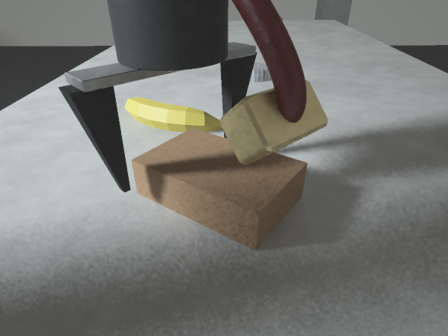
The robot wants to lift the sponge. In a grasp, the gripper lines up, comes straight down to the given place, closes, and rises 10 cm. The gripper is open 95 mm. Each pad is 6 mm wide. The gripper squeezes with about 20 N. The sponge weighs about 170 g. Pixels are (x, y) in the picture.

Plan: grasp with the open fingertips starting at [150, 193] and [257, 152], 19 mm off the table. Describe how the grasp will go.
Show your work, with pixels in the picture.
Way in: clear.
The fingers overlap it by 11 mm from their tips.
Width at the pads: 73 mm
Once gripped, the pads press on it about 20° from head-on.
Weight: about 170 g
Center of mass: [218, 178], 7 mm horizontally from the middle of where it's gripped
The pads can hold that.
Answer: It's held firmly, and lifts cleanly.
